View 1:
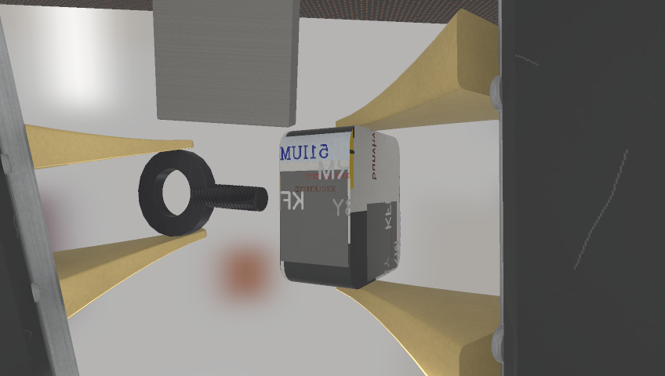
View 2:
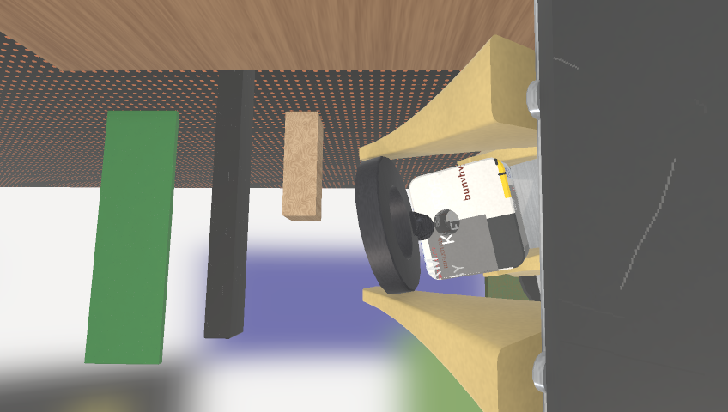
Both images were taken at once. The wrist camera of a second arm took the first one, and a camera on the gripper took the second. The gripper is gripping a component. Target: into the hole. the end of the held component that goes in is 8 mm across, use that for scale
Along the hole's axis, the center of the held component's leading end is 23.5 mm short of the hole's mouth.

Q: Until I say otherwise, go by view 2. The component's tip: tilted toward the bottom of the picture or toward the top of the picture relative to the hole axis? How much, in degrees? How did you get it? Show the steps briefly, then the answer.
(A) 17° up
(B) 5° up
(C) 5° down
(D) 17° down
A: Tip at (421, 227)
30 mm back along its center line: (396, 224)
If it were straight, that would be at (383, 236)
The difference has a component of 11.5 px toward the top of the picture
At about 4.31 px/mm, that's 11.5 / 4.31 = 2.7 mm
Its rear end leans asin(2.7 / 30) = 5° that way, so its tip points toward the bottom of the picture
Answer: C

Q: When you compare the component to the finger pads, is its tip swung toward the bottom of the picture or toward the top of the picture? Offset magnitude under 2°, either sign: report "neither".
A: down

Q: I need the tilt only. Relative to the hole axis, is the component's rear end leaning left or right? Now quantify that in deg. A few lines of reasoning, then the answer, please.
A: Tip at (421, 227)
30 mm back along its center line: (396, 224)
If it were straight, that would be at (383, 236)
The difference has a component of 12.2 px right
At about 4.04 px/mm, that's 12.2 / 4.04 = 3.0 mm
Its rear end leans asin(3.0 / 30) = 6° that way, so its tip points left
Answer: 6° right
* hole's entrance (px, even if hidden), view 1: (324, 201)
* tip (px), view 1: (262, 199)
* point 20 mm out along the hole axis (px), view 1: (267, 200)
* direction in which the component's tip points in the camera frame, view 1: [0.93, 0.06, -0.36]
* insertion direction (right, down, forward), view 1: [0.88, -0.01, -0.47]
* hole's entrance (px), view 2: (446, 222)
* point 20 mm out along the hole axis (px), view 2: (430, 226)
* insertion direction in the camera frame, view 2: [0.41, -0.03, 0.91]
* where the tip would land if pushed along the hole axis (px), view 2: (441, 222)
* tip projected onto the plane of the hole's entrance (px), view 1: (327, 200)

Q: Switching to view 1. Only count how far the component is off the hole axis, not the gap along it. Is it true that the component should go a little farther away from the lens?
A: No

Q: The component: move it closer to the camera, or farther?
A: Closer
